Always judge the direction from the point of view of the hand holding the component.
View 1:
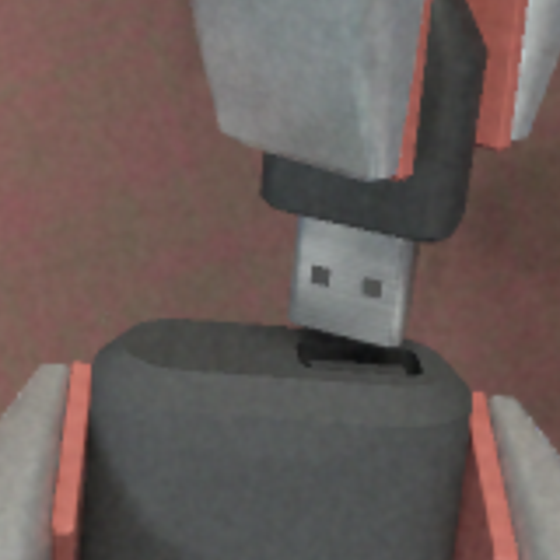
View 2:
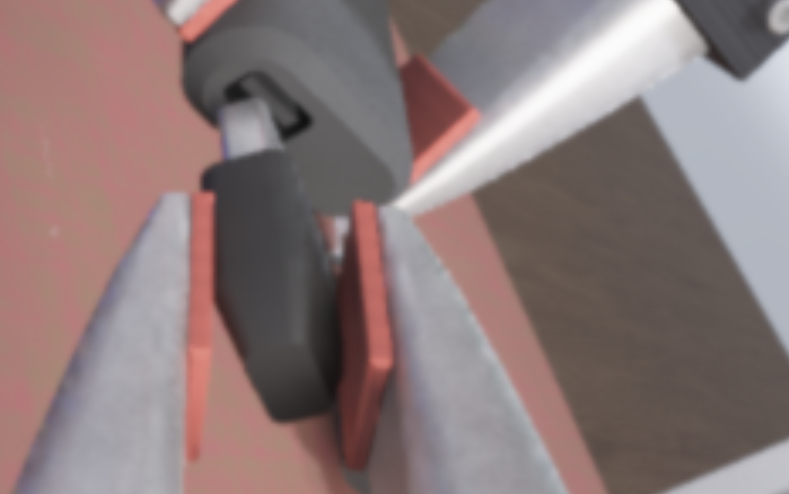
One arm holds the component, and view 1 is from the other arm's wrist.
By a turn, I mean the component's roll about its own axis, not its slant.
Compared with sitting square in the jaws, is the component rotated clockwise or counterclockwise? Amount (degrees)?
counterclockwise, 22°
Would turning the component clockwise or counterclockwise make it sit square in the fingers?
clockwise
